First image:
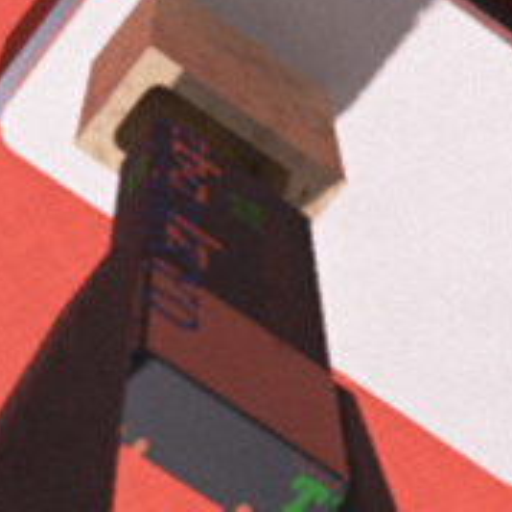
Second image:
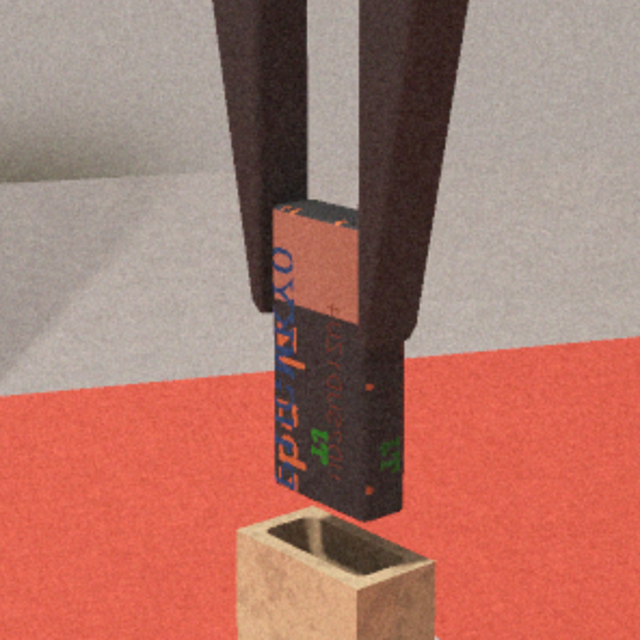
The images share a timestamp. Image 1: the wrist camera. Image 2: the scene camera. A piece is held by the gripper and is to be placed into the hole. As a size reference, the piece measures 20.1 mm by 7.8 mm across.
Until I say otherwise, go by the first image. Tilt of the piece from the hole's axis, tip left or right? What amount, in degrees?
0°

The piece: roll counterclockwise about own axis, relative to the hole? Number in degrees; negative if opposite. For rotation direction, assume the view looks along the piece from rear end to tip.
0

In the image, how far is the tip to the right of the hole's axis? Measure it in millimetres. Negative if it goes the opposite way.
0.5

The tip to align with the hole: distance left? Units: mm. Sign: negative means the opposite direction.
0.5

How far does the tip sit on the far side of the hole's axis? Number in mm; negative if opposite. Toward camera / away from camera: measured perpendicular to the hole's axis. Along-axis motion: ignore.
-0.2
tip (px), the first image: (216, 194)
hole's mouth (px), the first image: (210, 164)
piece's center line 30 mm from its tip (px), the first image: (217, 373)
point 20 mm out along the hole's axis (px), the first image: (210, 262)
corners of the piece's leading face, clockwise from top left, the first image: (159, 110), (316, 219), (271, 274), (114, 168)
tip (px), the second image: (338, 496)
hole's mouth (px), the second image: (333, 545)
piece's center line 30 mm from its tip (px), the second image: (337, 284)
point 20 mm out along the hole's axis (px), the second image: (334, 405)
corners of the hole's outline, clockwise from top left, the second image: (261, 530), (310, 514), (409, 560), (359, 578)
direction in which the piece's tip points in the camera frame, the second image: [0.00, 0.99, 0.15]
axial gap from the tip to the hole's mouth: 7.0 mm
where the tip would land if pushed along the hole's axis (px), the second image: (337, 544)
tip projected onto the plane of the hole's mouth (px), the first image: (215, 162)

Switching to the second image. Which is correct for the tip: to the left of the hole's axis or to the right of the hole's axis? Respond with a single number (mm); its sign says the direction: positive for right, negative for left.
0.6
